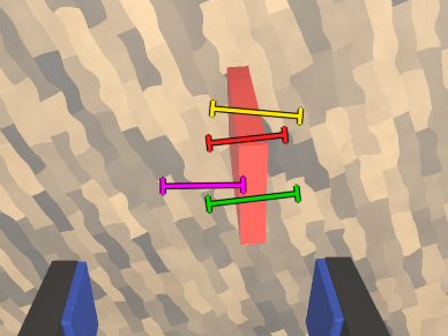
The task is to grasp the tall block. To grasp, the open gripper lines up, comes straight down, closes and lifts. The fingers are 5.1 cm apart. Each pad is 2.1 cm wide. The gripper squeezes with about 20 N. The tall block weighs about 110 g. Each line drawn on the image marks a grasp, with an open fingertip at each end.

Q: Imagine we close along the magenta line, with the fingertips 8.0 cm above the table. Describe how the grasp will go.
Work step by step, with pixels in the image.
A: Open fingertips: (163, 186) and (243, 185)
Way in: a finger hits the tall block at (249, 203).
Answer: A finger hits the tall block on the way in.
